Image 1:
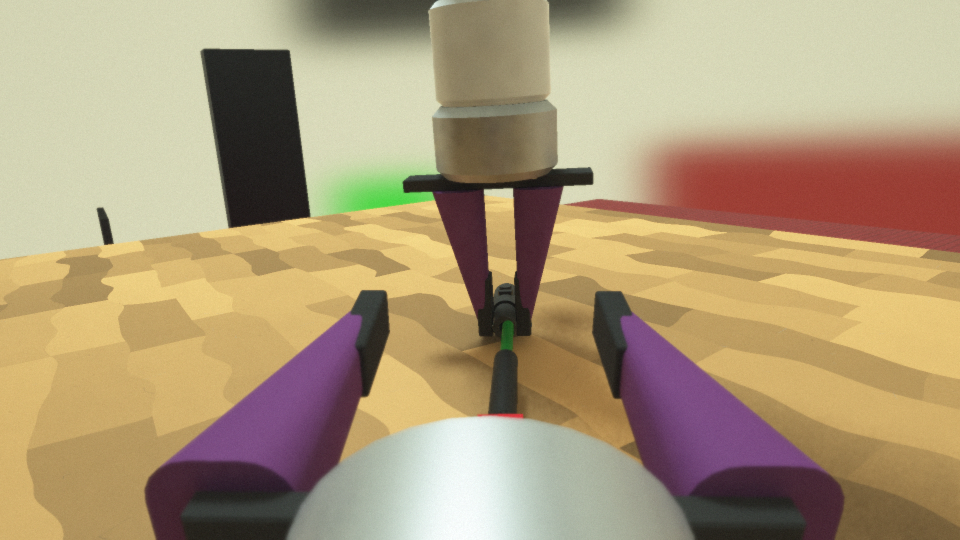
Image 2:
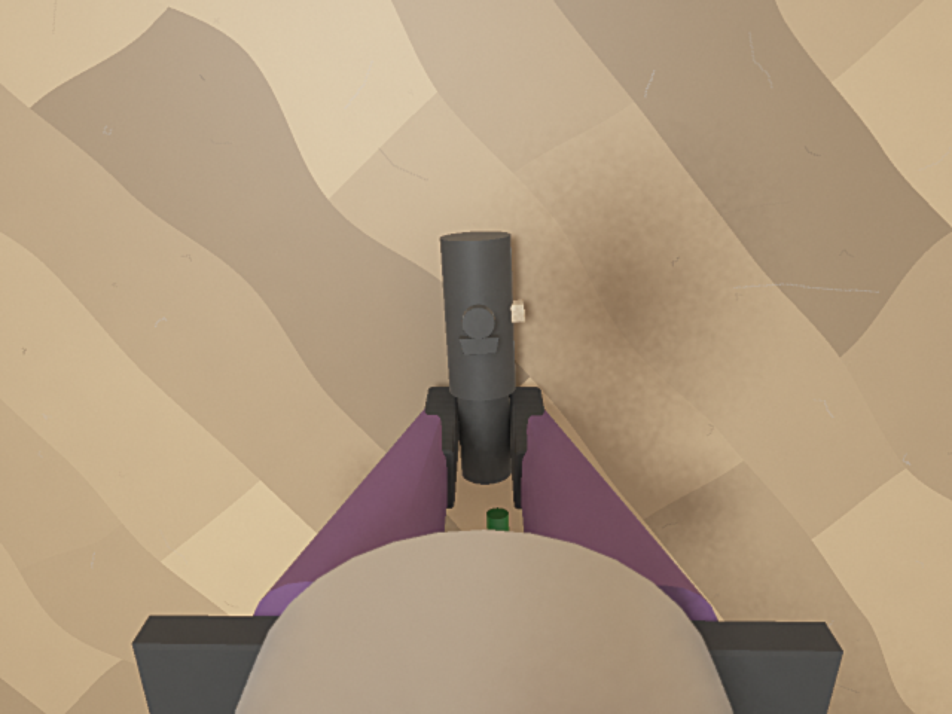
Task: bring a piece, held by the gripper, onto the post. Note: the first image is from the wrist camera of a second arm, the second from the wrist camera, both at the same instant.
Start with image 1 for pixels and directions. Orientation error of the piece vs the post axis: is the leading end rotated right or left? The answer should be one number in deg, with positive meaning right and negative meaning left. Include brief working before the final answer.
Leading end at x=504, y=327
50 mm back along its center line: x=506, y=298
If it were straight, that would be at x=506, y=298
The difference has a component of 0.1 px left
At about 1.73 px/mm, that's 0.1 / 1.73 = 0.1 mm
Its rear end leans asin(0.1 / 50) = 0° that way
=> 0

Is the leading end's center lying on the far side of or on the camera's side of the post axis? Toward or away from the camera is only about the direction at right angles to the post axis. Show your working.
Image 1: leading end at x=504, y=327, post at x=508, y=325
Image 2: leading end at x=486, y=473, post at x=497, y=513
Let g be the gap along the axis, d the offset away from image 1's camera, and s the offset to the right in image 1
s ≈ -1.7 mm
In image 1 it looks -1.0 mm out along the axis: 0.33 g - 0.94 d - 0.01 s = -1.0
In image 2 it looks 9.4 mm out along the axis: 0.86 g + 0.51 d + 0.05 s = 9.4
Solving: g = 8.6 mm, d = 4.1 mm
=> Far side
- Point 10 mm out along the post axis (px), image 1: x=508, y=319
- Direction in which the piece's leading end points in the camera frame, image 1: [-0.07, 0.24, -0.97]
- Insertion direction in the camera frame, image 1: [-0.07, 0.24, -0.97]
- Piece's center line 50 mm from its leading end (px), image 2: x=476, y=263
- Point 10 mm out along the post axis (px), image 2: x=495, y=475
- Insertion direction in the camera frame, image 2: [0.05, 0.95, 0.31]
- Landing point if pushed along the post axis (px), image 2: x=488, y=505
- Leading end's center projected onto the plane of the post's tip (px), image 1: x=503, y=333

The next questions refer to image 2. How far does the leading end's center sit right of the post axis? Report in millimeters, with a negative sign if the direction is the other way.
-2.1

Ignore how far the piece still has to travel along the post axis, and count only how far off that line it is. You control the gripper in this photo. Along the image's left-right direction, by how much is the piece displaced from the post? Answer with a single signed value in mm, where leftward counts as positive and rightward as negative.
+2.1 mm
